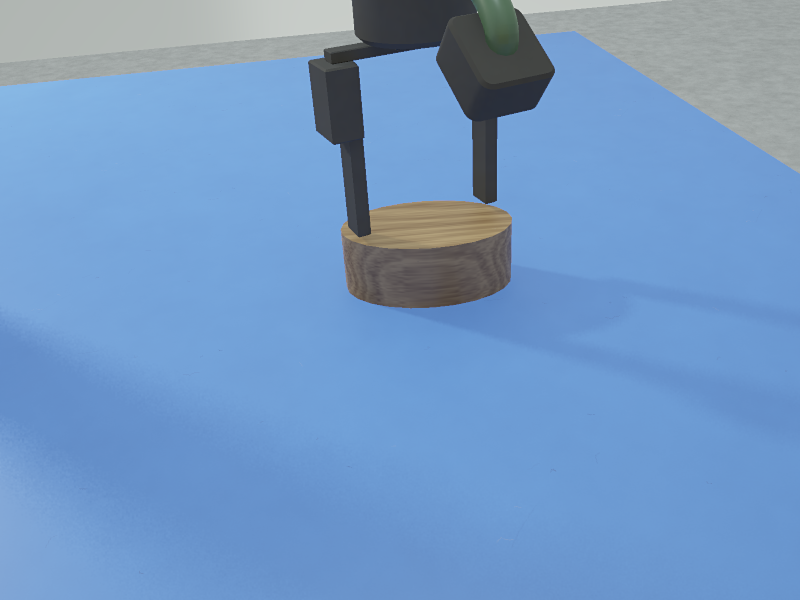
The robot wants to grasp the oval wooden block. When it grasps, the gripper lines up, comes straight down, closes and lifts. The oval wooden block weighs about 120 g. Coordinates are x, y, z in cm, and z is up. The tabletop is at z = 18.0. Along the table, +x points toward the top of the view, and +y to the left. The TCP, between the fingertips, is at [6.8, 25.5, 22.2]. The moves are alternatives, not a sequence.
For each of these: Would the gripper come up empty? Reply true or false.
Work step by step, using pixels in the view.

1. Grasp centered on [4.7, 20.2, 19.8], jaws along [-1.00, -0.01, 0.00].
Open fingertips: [509, 235] and [527, 297]
Their height above the table: 1.8 cm
Way in: clear.
The fingers overlap it by 2.1 cm from their tips.
They only catch its edge, so the first finger pushes it aside.
Answer: true

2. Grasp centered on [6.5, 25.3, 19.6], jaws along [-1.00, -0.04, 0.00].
Open fingertips: [424, 229] and [433, 287]
Their height above the table: 1.6 cm
Way in: clear.
The fingers overlap it by 2.3 cm from their tips.
Width at the pads: 6.3 cm
Once gripped, the pads press on it head-on.
Weight: about 120 g
Center of mass: [427, 252], 0.1 cm horizontally from the middle of where it's gripped
The pads can hold that.
Answer: false

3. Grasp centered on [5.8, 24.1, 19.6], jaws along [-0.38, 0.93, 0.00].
Open fingertips: [391, 274] and [504, 246]
Their height above the table: 1.6 cm
Way in: a finger hits the oval wooden block at [373, 238].
Answer: true
